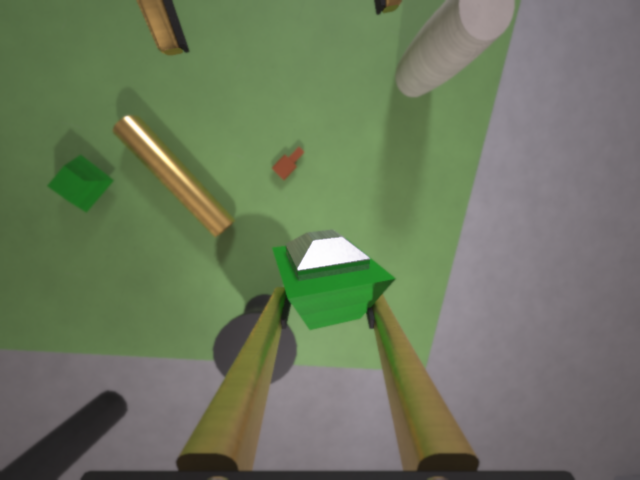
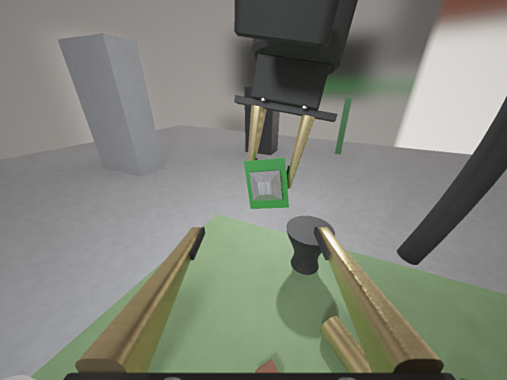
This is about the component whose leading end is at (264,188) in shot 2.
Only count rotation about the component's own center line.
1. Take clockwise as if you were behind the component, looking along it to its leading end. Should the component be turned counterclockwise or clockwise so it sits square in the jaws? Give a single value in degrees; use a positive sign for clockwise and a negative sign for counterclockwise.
-17.7

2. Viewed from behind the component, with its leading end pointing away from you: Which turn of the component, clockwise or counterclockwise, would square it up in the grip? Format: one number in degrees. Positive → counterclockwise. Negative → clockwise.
17.7

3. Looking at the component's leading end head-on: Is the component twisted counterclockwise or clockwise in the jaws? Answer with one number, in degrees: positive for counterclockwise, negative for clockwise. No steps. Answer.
17.7

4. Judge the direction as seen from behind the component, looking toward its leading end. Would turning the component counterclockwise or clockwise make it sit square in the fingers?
Counterclockwise
